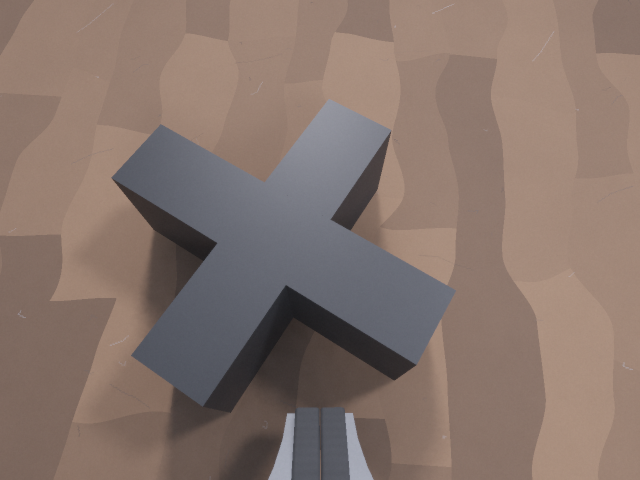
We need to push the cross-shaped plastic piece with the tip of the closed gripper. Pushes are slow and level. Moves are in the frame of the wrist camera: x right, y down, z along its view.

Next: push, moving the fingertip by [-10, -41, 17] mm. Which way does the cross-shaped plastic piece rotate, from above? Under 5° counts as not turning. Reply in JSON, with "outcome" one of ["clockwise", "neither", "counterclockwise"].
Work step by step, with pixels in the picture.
The push goes from [320, 423] to [285, 263].
In the picture, it goes mostly up.
The center of mass is at [280, 255].
The push's line passes through the center of mass.
Pushing up, through the center of mass, slides it with almost no turn.
Answer: {"outcome": "neither"}

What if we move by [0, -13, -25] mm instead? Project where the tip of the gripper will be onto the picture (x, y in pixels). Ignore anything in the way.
[320, 406]

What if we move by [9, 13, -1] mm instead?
[353, 477]
